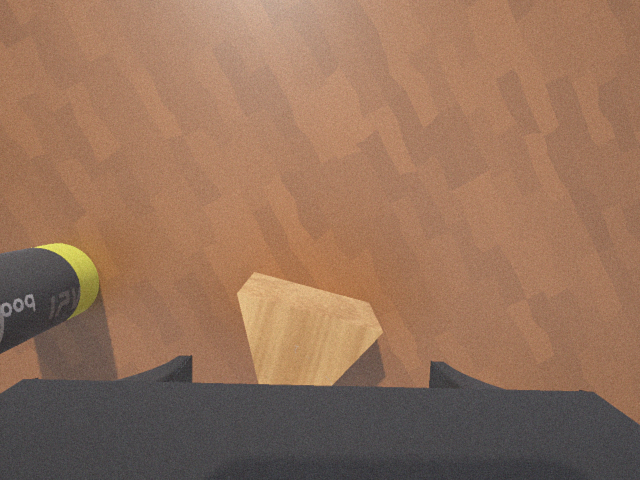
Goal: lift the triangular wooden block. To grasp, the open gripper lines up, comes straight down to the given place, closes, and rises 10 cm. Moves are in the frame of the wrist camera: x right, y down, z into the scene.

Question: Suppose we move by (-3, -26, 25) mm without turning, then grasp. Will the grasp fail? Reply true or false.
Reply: false

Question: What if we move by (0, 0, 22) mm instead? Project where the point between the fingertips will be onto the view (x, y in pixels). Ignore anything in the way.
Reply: (312, 358)
